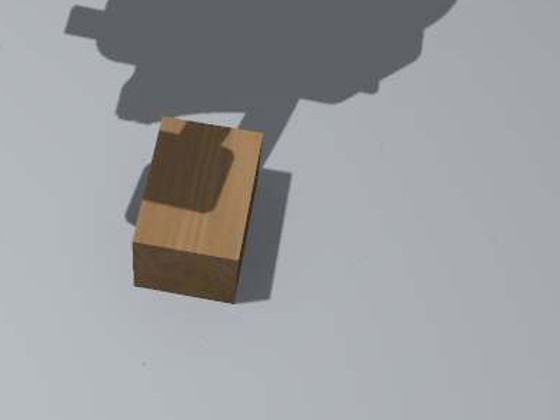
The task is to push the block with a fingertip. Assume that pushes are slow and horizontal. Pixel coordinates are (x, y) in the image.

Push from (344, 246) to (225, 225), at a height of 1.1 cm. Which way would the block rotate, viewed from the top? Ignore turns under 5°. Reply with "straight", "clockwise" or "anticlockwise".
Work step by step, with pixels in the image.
In the image, it goes mostly left.
The center of mass is at (198, 210). Projected to the push's height, it's at (197, 220).
The push's line passes through the center of mass.
Pushing left, through the center of mass, slides it with almost no turn.
Answer: straight
